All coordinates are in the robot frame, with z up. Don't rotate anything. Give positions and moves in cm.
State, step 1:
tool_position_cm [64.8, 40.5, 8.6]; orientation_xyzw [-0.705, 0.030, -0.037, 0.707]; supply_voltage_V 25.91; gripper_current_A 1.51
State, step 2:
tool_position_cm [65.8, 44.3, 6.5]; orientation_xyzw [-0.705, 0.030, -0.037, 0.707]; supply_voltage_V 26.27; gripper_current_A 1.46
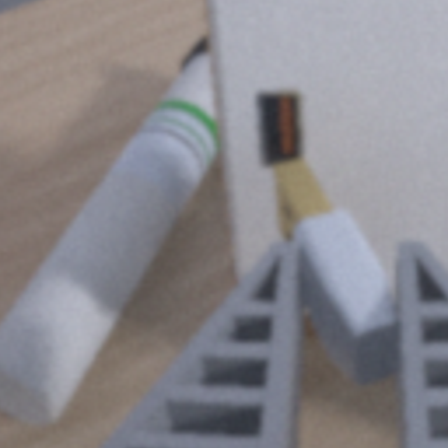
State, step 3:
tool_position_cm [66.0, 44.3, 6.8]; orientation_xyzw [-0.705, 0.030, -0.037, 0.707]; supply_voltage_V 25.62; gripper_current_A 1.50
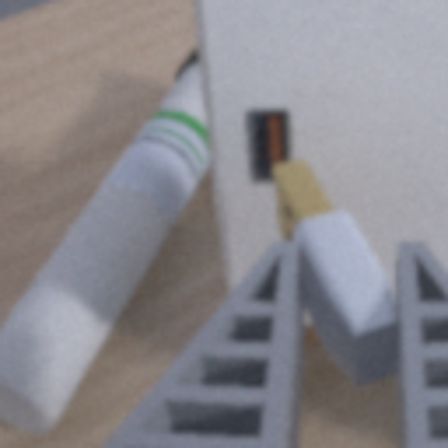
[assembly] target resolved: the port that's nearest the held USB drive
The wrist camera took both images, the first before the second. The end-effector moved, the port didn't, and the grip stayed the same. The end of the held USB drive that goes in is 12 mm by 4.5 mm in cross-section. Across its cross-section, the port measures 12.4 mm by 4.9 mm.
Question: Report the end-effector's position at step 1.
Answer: [64.8, 40.5, 8.6]
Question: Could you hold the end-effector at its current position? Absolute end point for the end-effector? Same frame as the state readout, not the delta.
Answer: [66.0, 44.3, 6.8]
